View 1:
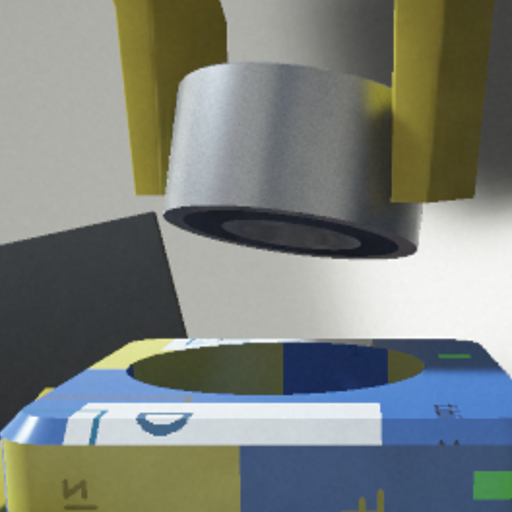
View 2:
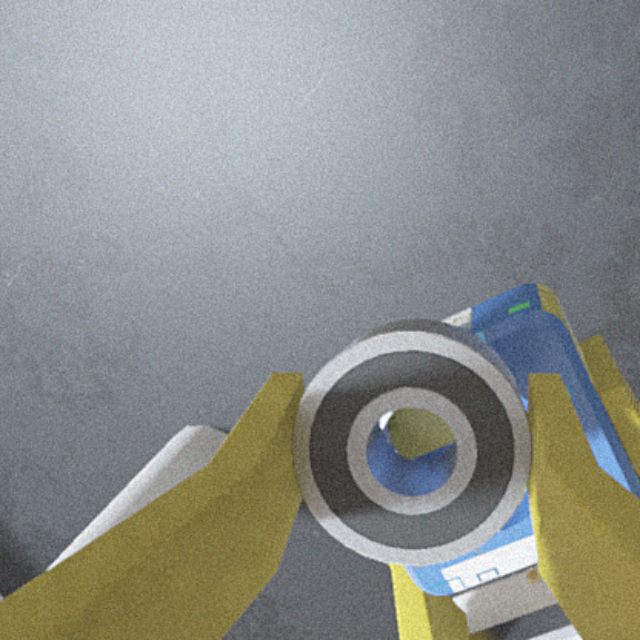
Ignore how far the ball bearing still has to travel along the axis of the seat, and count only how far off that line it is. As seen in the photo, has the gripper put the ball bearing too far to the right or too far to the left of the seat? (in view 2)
It has put it too far to the left.

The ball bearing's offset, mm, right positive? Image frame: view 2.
-10 mm

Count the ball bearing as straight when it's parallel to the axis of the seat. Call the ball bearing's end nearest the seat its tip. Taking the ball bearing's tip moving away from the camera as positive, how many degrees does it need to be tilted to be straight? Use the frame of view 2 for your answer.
-14°

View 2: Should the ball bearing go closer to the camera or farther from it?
Farther

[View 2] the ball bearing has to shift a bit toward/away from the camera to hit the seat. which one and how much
away, 17 mm
